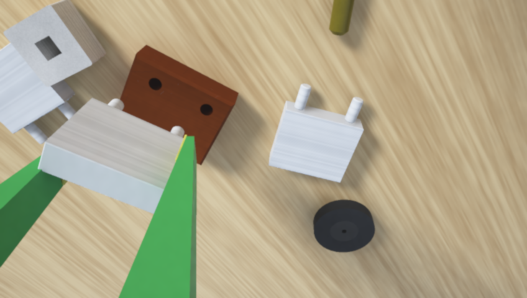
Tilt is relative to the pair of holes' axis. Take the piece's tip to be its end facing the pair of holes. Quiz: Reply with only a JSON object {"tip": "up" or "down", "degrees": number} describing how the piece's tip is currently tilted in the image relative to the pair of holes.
{"tip": "down", "degrees": 3}
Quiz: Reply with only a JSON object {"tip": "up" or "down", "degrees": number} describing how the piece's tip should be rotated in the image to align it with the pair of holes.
{"tip": "up", "degrees": 3}
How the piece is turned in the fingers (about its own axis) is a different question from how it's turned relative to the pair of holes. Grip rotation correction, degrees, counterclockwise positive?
+28°
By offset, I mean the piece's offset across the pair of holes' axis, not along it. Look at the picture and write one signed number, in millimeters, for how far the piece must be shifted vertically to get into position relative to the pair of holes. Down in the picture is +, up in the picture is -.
+1.6 mm
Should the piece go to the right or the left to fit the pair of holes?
It should go to the right.
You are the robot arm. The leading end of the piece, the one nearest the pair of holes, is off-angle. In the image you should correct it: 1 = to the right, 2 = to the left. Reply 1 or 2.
1
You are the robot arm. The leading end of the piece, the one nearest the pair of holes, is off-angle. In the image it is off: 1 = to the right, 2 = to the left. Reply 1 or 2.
2
